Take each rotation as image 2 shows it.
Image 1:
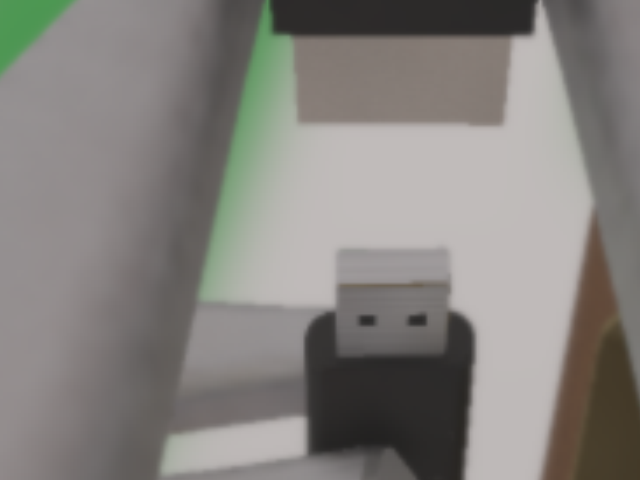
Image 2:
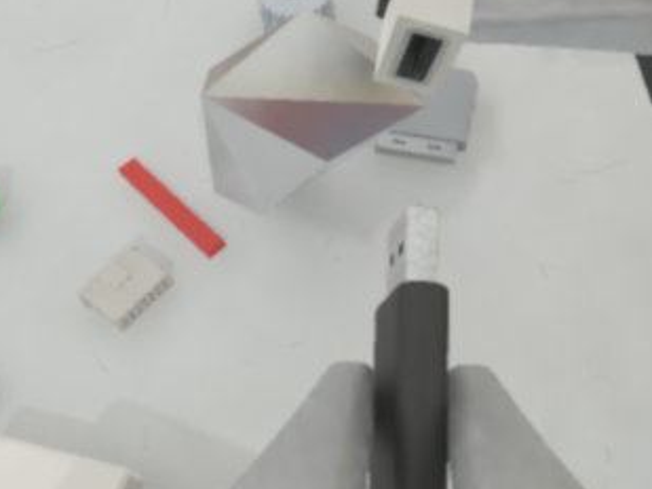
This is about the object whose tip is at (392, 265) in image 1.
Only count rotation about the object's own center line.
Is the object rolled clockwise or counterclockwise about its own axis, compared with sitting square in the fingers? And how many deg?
15.0 deg clockwise
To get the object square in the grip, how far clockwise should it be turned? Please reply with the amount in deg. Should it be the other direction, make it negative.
-15.0
